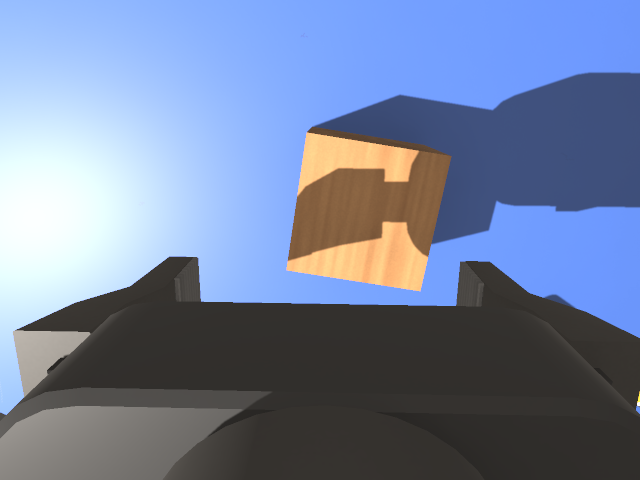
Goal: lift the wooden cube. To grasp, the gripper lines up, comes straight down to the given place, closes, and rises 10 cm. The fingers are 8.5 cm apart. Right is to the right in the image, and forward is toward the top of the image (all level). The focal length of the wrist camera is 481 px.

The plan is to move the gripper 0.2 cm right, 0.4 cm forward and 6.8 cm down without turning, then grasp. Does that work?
Yes
